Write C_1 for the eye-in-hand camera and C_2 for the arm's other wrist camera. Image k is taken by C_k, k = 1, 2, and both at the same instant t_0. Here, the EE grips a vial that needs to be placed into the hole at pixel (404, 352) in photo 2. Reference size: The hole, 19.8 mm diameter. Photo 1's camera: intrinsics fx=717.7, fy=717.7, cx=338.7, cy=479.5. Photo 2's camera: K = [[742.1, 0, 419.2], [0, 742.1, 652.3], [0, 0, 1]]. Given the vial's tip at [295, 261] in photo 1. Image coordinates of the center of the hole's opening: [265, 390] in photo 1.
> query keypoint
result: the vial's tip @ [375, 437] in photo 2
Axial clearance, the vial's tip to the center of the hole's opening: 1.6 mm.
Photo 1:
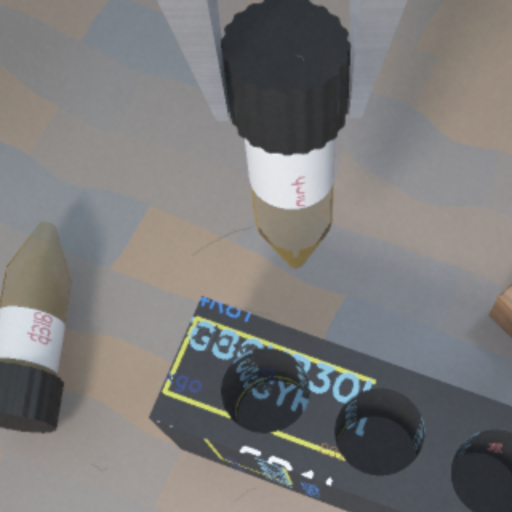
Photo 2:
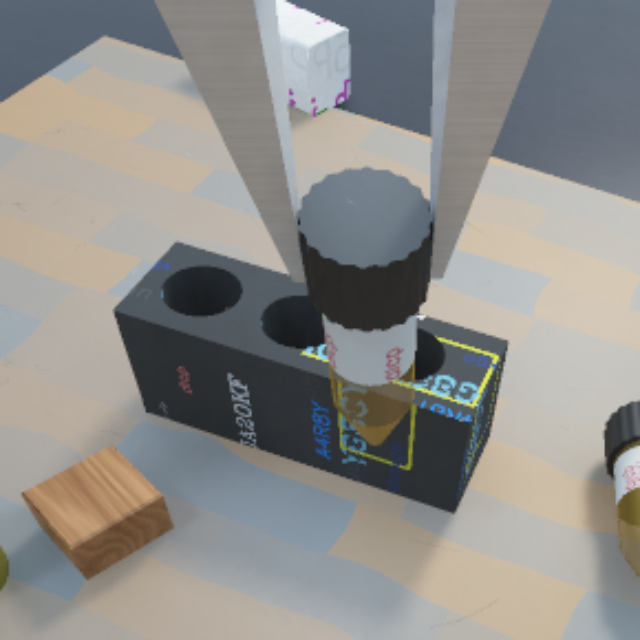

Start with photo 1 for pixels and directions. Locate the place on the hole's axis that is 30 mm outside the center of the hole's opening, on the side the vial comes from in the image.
[246, 340]
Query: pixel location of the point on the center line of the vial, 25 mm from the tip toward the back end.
[292, 180]
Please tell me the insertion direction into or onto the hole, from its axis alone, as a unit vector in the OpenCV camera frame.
[0.01, 0.18, 0.98]
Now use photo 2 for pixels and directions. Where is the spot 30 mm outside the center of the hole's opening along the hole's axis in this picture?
[411, 229]
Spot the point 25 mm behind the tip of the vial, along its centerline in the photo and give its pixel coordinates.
[371, 355]
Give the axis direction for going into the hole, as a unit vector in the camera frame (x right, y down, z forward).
[-0.07, 0.49, 0.87]
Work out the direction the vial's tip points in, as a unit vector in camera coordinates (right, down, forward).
[-0.03, 0.34, 0.94]
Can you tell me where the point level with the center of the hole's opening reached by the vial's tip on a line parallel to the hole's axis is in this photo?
[375, 442]
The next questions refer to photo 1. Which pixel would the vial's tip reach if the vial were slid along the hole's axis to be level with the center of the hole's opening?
[296, 264]
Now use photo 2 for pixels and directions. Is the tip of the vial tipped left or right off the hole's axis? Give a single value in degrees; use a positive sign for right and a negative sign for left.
2
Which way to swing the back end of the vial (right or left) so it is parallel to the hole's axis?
Right
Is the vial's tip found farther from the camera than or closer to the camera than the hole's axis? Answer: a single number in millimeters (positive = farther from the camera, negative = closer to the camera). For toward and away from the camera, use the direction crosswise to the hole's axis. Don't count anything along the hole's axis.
-30.0
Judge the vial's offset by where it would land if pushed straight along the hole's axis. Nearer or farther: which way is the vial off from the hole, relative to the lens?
Nearer
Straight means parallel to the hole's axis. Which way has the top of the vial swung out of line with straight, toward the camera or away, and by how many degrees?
Toward the camera, 10°
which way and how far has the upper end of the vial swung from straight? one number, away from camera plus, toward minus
-10°
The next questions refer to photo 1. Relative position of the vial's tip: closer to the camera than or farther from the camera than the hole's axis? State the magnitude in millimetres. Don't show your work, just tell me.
27.6 mm farther
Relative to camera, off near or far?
Far
